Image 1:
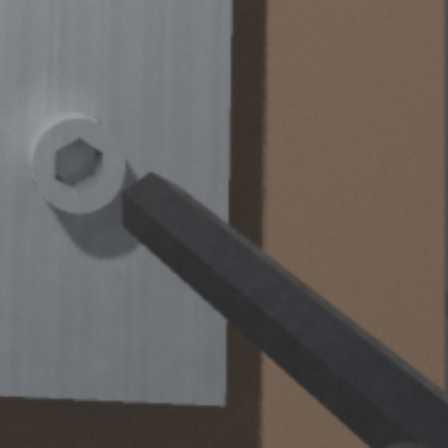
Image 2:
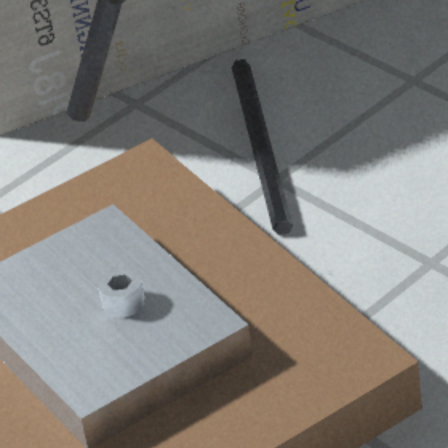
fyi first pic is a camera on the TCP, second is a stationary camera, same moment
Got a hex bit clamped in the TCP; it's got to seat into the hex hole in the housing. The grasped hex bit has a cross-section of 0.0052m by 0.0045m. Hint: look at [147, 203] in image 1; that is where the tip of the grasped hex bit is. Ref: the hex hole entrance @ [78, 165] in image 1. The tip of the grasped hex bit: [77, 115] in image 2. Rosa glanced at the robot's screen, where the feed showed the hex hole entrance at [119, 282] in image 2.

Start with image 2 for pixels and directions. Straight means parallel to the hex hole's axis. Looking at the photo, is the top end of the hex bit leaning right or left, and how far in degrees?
Right, 21°
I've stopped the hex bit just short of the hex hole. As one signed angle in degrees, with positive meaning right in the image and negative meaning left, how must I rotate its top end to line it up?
-21°
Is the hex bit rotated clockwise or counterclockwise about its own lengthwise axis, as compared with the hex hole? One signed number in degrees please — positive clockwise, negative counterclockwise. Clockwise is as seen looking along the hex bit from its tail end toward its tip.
-4
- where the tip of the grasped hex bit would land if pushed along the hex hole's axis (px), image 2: [109, 275]
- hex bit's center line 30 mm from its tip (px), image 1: [393, 407]
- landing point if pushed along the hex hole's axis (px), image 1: [76, 129]
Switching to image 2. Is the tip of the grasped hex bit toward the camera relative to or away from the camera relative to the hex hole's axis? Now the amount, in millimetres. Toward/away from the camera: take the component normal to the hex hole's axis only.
away, 3 mm
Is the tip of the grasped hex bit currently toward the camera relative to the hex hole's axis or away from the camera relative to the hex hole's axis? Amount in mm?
away, 3 mm
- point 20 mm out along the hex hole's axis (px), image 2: [106, 214]
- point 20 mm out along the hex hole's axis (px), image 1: [104, 197]
